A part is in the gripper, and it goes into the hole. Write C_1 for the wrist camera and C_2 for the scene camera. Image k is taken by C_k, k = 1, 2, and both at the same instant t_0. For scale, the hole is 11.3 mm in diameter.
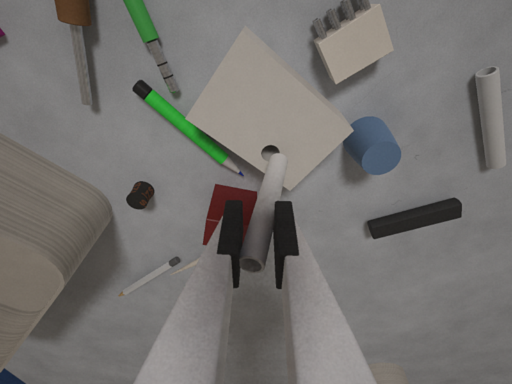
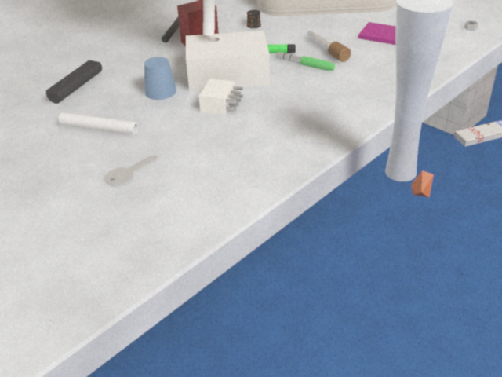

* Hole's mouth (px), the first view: (270,153)
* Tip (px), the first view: (278,161)
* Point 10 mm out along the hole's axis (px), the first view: (270,161)
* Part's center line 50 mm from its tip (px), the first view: (262,222)
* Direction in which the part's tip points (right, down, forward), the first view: [0.21, -0.64, 0.74]
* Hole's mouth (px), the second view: (213,39)
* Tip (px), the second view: (208,34)
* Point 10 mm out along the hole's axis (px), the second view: (213,30)
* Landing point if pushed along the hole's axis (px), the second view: (209,40)
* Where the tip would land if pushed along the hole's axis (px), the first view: (278,155)
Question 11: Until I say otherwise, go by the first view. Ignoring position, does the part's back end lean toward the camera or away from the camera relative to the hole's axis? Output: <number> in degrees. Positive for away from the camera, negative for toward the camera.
4
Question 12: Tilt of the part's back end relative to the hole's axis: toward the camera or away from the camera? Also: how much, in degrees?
Away, 4°
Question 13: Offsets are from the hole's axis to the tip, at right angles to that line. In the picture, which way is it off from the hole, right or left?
right
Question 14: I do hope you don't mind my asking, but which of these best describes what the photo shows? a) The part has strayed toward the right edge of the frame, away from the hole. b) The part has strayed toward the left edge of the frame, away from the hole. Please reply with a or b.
a
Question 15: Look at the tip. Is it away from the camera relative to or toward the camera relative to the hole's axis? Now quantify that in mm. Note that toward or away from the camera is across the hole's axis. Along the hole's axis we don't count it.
Away, 2.1 mm
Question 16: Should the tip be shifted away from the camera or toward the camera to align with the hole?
Toward
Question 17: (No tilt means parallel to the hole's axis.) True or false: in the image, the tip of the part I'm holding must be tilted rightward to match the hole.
False
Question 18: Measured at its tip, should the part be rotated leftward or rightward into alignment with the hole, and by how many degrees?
Leftward, 12°
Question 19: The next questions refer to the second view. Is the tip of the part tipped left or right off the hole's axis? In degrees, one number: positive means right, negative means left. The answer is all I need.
-6
